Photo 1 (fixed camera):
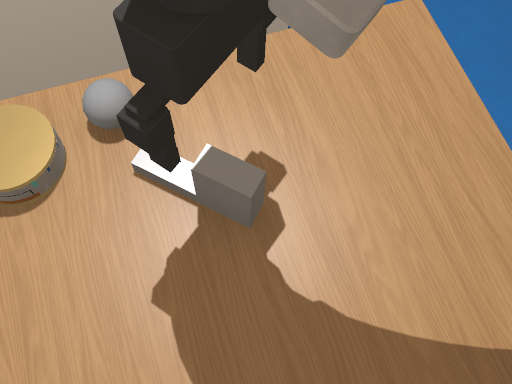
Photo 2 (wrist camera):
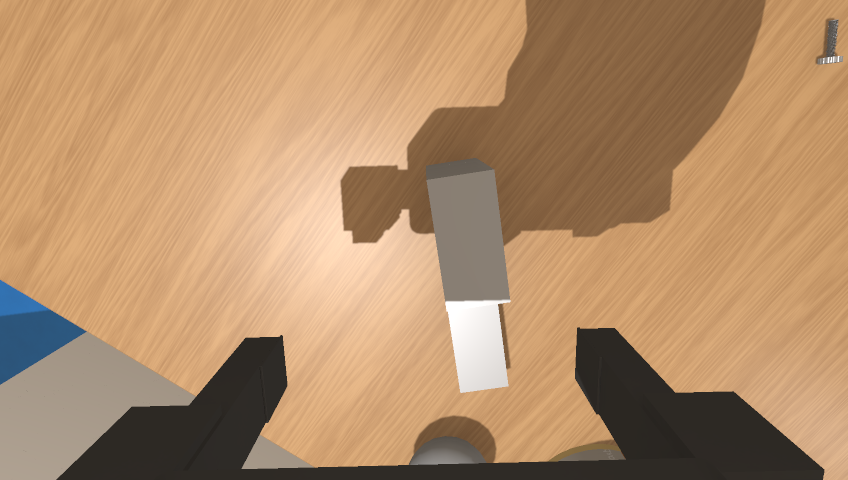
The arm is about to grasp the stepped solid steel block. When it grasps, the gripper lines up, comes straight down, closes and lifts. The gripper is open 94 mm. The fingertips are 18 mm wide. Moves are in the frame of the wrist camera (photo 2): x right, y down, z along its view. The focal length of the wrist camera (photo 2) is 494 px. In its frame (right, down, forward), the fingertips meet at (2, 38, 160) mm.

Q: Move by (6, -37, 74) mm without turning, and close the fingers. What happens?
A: It's held firmly, and lifts cleanly.

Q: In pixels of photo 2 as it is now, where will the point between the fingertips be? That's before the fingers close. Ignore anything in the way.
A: (440, 241)
